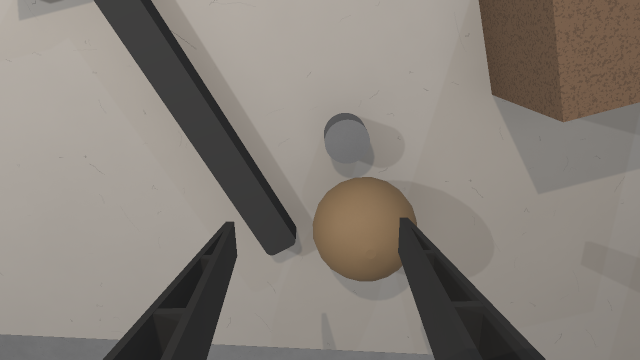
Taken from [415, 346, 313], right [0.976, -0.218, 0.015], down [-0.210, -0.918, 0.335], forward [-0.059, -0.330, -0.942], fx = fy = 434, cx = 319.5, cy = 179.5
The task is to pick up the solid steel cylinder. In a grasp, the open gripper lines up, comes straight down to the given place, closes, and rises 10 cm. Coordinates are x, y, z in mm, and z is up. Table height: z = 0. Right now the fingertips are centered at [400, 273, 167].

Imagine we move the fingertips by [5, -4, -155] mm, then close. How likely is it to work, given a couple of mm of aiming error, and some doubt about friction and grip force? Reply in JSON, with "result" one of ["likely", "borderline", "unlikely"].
{"result": "borderline"}
